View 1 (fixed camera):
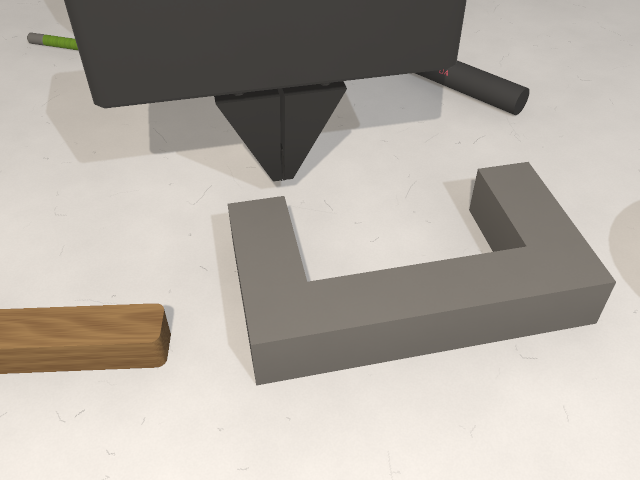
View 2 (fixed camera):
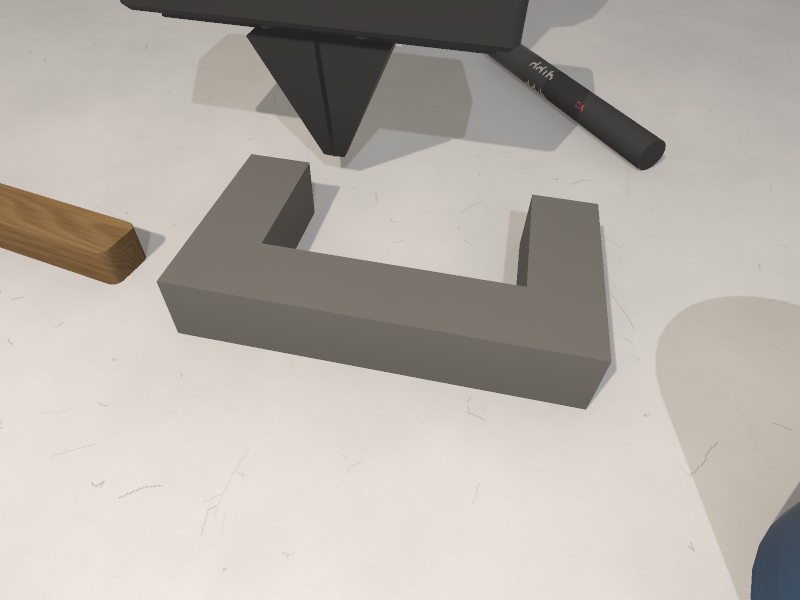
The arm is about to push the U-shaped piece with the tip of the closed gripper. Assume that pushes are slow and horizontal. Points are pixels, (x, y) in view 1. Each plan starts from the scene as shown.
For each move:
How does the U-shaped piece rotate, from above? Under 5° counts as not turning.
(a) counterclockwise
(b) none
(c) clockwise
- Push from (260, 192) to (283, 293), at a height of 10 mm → a
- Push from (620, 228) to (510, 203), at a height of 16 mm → a
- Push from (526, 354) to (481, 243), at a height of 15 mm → a
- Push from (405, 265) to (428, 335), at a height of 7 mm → b
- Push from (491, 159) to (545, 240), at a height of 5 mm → c
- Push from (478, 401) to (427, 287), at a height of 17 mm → b
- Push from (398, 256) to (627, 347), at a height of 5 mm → c
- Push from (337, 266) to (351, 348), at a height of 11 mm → a
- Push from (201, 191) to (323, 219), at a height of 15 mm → b
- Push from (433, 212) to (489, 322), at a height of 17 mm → c
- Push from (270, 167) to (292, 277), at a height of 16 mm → a
